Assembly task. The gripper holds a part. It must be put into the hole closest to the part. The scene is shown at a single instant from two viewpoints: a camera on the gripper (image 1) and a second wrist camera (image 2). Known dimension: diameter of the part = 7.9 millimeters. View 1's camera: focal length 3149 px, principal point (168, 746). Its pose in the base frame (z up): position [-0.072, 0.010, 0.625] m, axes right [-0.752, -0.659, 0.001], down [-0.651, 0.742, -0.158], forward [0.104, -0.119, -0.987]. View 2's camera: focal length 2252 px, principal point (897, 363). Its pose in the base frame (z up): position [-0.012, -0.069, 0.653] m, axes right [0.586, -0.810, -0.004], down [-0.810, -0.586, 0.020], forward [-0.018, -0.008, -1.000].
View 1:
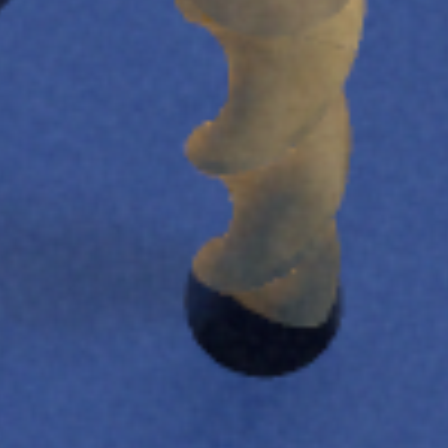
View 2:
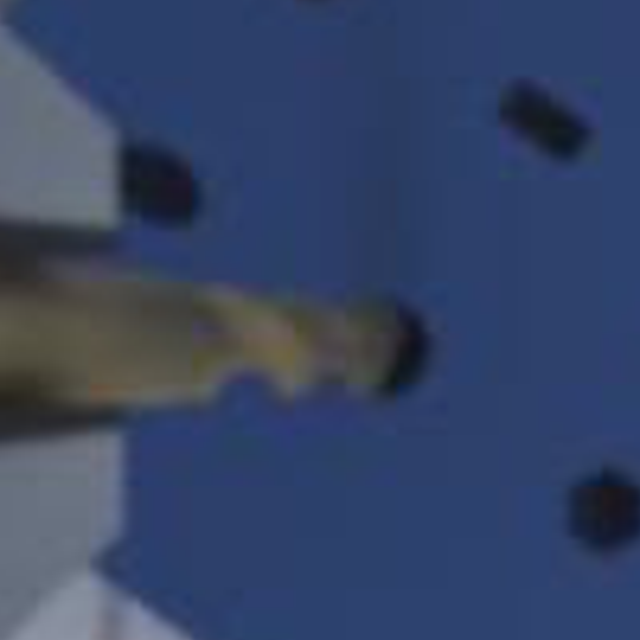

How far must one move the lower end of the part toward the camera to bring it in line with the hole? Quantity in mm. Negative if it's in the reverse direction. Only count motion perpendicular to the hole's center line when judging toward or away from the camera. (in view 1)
0.1
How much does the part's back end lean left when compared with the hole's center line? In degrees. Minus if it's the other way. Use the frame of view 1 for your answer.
1
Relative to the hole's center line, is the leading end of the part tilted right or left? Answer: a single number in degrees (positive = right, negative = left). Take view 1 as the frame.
1
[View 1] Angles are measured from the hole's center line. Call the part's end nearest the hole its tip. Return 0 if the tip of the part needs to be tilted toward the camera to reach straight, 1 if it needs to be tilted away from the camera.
0
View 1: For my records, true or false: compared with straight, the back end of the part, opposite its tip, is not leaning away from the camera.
True
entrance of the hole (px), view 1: (263, 300)
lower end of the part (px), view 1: (266, 281)
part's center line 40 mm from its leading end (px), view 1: (269, 23)
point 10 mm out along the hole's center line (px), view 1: (269, 244)
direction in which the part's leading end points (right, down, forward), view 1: [0.03, 0.13, 0.99]
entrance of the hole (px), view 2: (380, 348)
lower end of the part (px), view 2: (372, 349)
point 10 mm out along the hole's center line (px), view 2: (352, 349)
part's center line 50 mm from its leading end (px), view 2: (161, 340)
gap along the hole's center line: 3.3 mm
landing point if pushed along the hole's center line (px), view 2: (381, 348)
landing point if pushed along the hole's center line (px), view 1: (264, 299)
